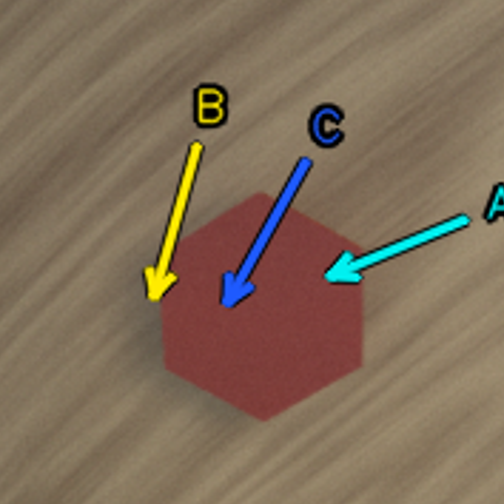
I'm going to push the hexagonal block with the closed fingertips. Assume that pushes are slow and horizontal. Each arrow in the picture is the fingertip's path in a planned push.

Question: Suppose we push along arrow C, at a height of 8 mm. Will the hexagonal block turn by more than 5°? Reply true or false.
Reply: true
